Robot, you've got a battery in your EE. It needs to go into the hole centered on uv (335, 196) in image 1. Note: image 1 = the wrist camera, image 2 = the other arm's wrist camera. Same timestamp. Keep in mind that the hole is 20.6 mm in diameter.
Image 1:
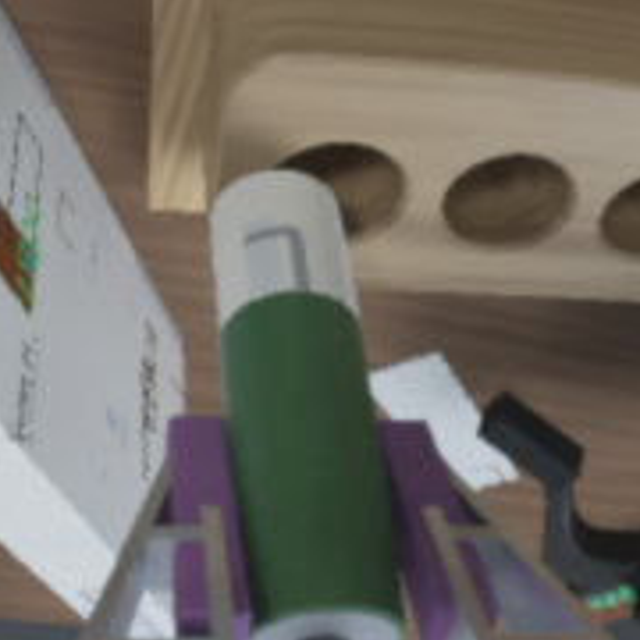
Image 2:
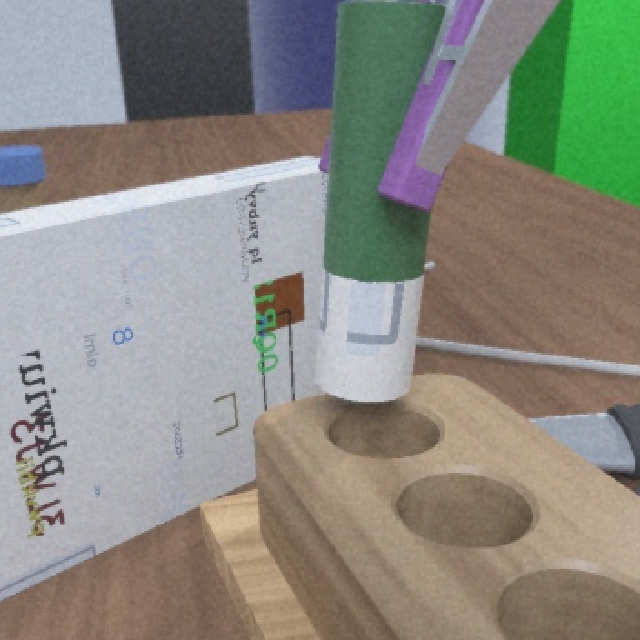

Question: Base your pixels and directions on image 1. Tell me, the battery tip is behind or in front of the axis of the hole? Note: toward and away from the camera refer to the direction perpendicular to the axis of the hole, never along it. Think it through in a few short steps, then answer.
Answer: Image 1: tip at (274, 217), hole at (335, 196)
Image 2: tip at (362, 383), hole at (383, 427)
Let g be the gap along the axis, d the offset away from image 1's camera, and s the offset to the right in image 1
s ≈ -9.2 mm
In image 1 it looks 1.6 mm out along the axis: 0.74 g + 0.68 d + 0.03 s = 1.6
In image 2 it looks 8.2 mm out along the axis: 0.88 g - 0.32 d - 0.37 s = 8.2
Solving: g = 4.6 mm, d = -2.3 mm
Final answer: In front
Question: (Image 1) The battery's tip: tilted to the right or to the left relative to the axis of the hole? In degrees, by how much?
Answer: 1° left
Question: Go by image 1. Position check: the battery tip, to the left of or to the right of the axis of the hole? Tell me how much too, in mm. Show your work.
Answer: Tip at (274, 217), hole at (335, 196)
Gap along the axis ≈ 4.7 mm
Pushed straight in, it lands at (271, 193)
Its miss has a component of 63.1 px to the left
Scale that way ≈ 6.84 px/mm
Offset = 63.1 / 6.84 = 9.2 mm
Final answer: 9.2 mm left
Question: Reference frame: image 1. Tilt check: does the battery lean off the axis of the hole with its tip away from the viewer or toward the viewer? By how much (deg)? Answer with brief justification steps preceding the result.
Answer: Tip at (274, 217)
50 mm back along its center line: (311, 523)
If it were straight, that would be at (305, 541)
The difference has a component of 15.9 px toward the viewer
At about 3.61 px/mm, that's 15.9 / 3.61 = 4.4 mm
Its tail end leans asin(4.4 / 50) = 5° that way, so its tip points away from the viewer
Final answer: 5° away
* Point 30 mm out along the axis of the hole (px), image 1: (362, 366)
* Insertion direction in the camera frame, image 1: [0.01, -0.88, 0.48]
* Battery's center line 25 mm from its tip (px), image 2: (374, 256)
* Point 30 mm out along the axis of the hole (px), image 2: (386, 269)
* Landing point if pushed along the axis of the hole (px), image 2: (362, 405)
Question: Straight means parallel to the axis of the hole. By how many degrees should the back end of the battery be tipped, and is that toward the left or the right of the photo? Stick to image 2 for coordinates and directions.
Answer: 5°, toward the left.
